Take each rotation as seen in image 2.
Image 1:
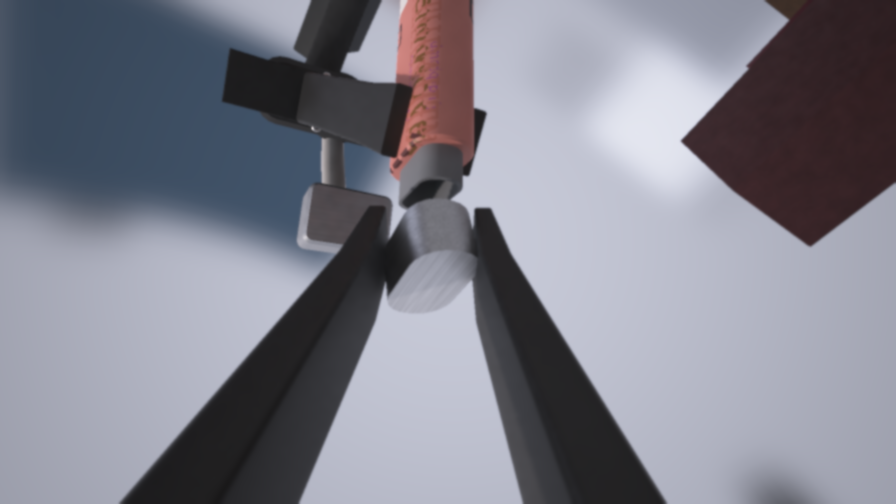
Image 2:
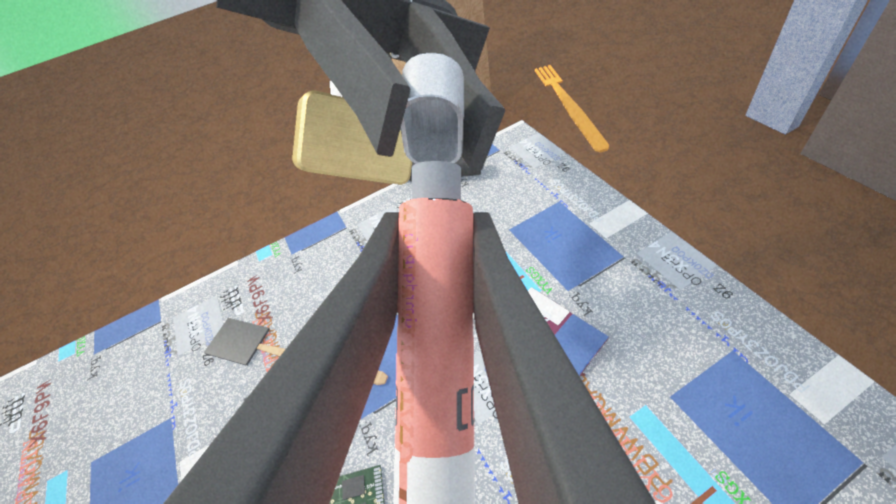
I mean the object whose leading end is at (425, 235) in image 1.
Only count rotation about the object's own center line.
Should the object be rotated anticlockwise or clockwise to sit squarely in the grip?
clockwise

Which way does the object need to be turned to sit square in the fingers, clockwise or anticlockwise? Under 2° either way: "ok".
clockwise
